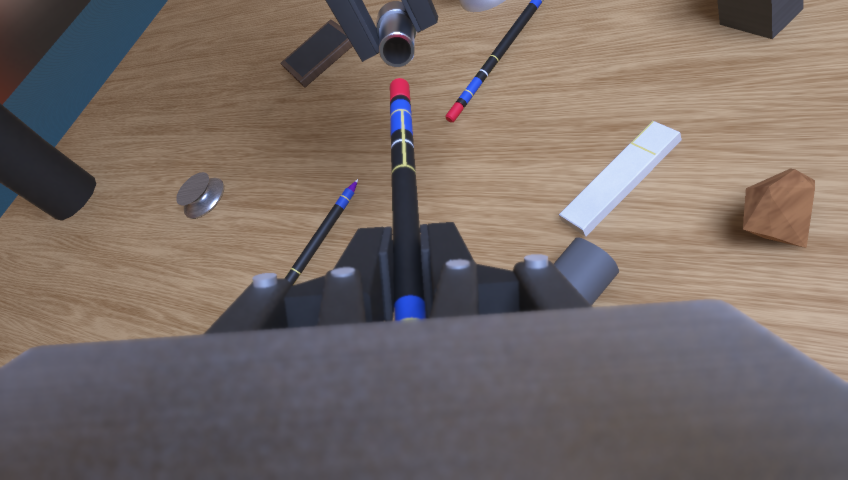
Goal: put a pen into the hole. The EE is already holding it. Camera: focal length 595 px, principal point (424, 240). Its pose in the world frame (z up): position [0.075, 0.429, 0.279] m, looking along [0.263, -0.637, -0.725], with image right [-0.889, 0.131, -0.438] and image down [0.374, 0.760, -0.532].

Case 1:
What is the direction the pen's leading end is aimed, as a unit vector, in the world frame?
[-0.01, -0.99, -0.16]
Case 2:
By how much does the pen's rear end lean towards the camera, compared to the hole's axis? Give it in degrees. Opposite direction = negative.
-2
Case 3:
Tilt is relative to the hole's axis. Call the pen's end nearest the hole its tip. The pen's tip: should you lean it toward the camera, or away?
away
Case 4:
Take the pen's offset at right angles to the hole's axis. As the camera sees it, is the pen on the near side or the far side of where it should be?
the far side
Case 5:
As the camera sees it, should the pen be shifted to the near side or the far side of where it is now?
the near side
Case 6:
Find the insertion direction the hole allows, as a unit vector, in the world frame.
[0.00, -0.98, -0.19]
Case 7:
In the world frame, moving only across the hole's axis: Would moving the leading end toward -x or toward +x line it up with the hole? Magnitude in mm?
-x, 3 mm
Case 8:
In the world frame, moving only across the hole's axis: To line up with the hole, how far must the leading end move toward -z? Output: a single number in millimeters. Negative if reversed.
-7
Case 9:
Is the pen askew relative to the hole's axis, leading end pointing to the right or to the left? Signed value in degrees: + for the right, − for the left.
-1
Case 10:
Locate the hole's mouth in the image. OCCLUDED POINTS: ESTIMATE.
(397, 50)
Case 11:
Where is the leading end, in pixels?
(399, 86)
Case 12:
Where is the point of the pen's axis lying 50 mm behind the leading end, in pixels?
(402, 156)
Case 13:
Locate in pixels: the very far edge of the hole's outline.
(397, 64)
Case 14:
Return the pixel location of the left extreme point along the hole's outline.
(382, 50)
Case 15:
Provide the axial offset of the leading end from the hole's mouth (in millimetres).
18 mm
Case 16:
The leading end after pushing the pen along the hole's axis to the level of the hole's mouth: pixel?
(399, 67)
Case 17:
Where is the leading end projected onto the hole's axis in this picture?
(397, 69)
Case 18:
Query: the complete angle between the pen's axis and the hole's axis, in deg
2°
